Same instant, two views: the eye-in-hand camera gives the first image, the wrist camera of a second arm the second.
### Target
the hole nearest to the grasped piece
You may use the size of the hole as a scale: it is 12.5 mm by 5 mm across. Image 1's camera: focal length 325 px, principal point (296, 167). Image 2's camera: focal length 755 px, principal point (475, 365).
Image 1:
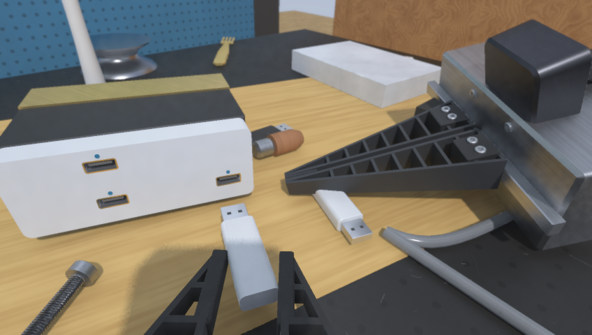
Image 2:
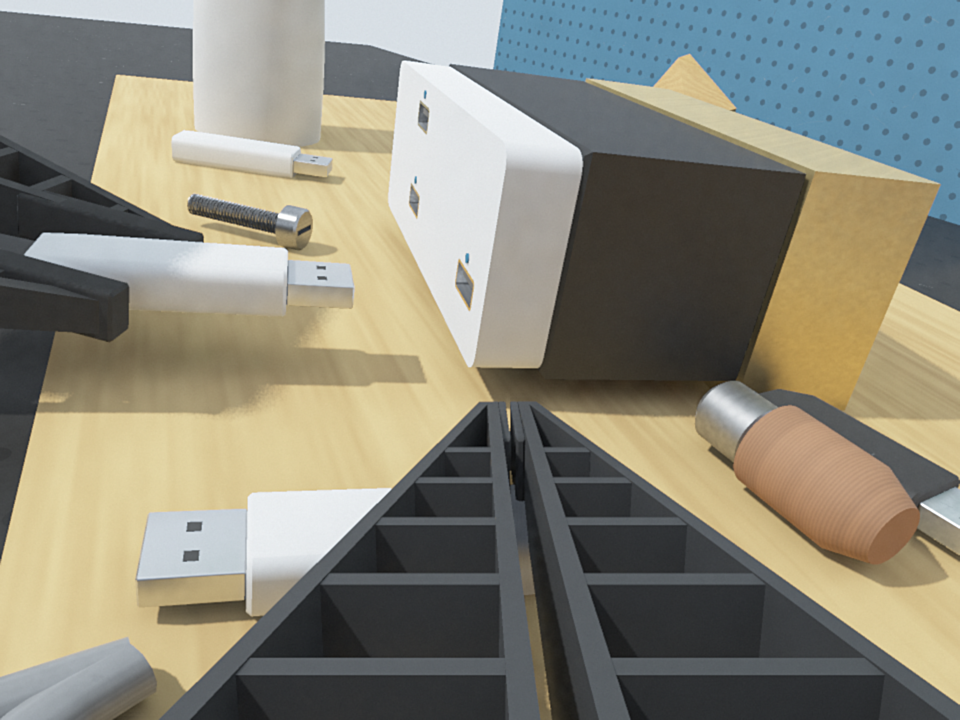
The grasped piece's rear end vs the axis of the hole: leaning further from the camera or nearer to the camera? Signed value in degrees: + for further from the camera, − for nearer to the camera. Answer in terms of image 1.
0

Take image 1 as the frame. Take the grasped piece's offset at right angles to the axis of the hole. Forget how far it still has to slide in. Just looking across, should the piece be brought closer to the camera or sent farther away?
closer

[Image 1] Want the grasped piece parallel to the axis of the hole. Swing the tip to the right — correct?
No

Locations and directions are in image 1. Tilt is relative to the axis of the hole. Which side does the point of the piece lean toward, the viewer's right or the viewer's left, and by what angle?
The viewer's right, 2°
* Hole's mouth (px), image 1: (228, 179)
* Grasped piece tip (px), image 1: (232, 208)
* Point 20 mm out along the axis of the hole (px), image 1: (237, 202)
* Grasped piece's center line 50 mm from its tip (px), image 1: (257, 291)
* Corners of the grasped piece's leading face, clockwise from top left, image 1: (220, 207), (244, 202), (244, 209), (221, 214)
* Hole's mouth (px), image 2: (464, 284)
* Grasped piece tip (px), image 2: (351, 285)
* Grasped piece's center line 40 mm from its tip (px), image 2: (122, 272)
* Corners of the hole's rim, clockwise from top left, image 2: (458, 260), (473, 284), (470, 309), (455, 284)
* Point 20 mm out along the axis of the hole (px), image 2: (360, 279)
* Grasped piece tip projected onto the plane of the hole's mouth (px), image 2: (459, 290)
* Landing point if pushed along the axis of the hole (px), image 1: (224, 184)
